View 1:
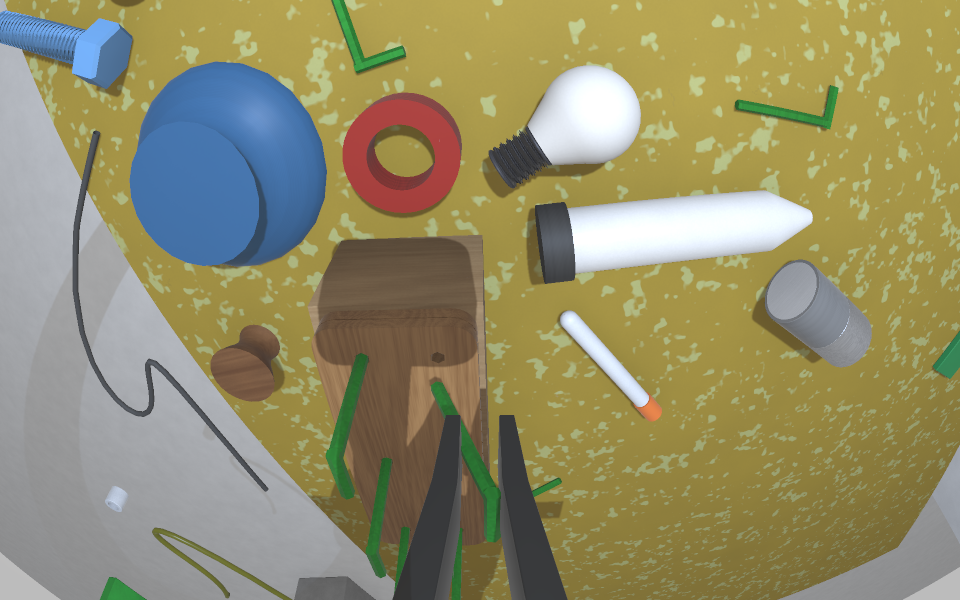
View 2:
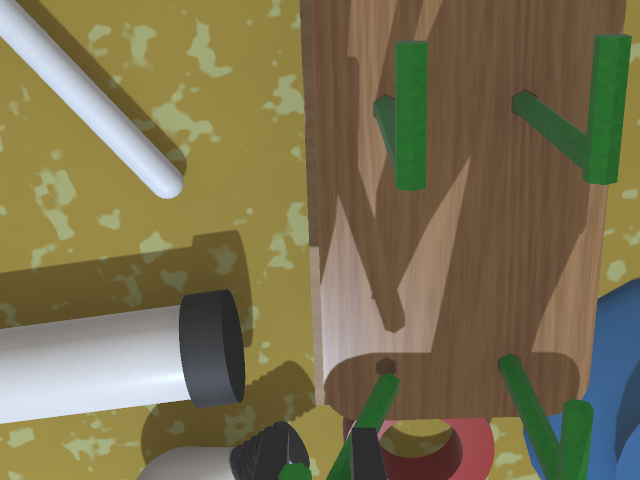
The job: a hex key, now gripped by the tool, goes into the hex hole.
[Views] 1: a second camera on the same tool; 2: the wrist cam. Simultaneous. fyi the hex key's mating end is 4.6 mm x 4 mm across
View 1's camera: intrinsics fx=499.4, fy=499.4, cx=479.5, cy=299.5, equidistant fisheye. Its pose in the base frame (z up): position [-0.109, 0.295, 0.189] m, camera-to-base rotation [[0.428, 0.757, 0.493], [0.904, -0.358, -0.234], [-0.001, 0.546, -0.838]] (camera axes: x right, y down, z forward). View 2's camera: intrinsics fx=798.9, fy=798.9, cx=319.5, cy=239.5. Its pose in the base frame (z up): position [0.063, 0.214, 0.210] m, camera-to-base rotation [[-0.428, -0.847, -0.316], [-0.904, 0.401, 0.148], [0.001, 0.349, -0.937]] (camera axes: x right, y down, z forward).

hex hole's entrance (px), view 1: [437, 358]
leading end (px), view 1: [436, 386]
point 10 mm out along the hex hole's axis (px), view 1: [435, 378]
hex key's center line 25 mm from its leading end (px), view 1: [461, 437]
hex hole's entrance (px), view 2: [386, 368]
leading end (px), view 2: [390, 381]
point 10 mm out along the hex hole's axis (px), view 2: [390, 393]
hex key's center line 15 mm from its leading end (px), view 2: [367, 427]
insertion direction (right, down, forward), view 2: [0.00, -0.35, 0.94]
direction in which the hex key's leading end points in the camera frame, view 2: [0.35, -0.40, 0.85]
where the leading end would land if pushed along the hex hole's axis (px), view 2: [385, 355]
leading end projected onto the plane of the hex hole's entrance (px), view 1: [438, 365]

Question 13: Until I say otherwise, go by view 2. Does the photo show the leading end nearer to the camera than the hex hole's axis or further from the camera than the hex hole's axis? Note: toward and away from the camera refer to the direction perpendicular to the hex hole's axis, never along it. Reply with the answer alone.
nearer

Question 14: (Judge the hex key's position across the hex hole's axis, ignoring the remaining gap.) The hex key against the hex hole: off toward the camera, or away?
toward the camera

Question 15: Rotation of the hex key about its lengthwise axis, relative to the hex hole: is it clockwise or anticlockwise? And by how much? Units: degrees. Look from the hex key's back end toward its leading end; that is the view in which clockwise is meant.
1.8° clockwise

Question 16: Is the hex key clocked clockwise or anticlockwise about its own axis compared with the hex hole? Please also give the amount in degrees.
1.8° clockwise

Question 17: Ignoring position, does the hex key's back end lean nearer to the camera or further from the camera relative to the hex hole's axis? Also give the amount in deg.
1.0° further
